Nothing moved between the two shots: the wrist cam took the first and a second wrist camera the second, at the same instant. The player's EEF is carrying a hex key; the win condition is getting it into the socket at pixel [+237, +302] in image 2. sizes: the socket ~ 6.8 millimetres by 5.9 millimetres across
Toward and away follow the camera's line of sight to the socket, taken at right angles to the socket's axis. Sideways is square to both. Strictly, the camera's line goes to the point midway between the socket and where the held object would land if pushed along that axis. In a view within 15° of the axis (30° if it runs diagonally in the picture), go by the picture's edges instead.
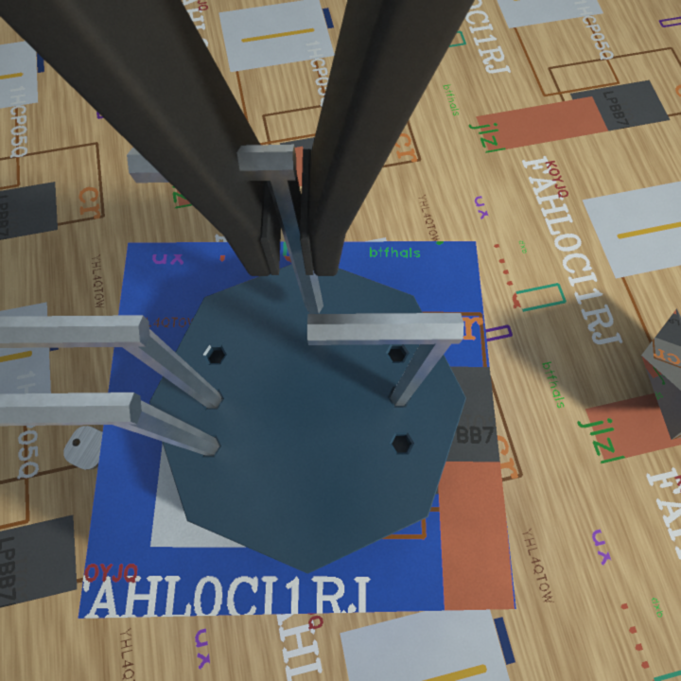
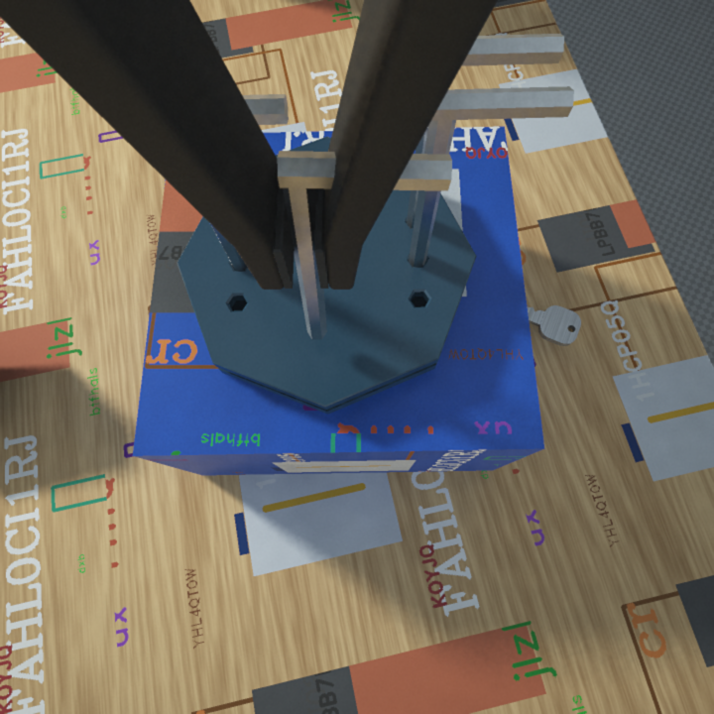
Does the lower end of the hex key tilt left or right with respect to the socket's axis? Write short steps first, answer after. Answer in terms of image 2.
Lower end at (317, 332)
50 mm back along its center line: (307, 254)
If it were straight, that would be at (297, 258)
The difference has a component of 11.6 px right
At about 4.18 px/mm, that's 11.6 / 4.18 = 2.8 mm
Its rear end leans asin(2.8 / 50) = 3° that way, so its lower end points left
Answer: Left
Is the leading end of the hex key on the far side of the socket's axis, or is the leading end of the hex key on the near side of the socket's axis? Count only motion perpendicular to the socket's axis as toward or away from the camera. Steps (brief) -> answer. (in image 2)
Image 2: lower end at (317, 332), socket at (237, 302)
Image 1: lower end at (314, 306), socket at (397, 353)
Let g be the gap along the axis, d the offset away from image 2's camera, and s the offset to the right in image 2
s ≈ 20.5 mm
In image 2 it looks -21.0 mm out along the axis: 0.46 g + 0.88 d - 0.1 s = -21.0
In image 1 it looks 3.2 mm out along the axis: 0.31 g - 0.61 d - 0.73 s = 3.2
Solving: g = 8.0 mm, d = -25.7 mm
Answer: Near side
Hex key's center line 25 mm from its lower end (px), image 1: (307, 277)
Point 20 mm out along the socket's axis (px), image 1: (405, 335)
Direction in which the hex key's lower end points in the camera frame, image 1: [0.03, 0.28, 0.96]
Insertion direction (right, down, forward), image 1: [-0.02, 0.31, 0.95]
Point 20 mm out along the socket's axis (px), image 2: (222, 277)
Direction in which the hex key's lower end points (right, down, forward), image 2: [-0.03, 0.33, 0.94]
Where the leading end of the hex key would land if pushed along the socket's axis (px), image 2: (319, 340)
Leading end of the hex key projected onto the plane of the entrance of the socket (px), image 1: (315, 314)
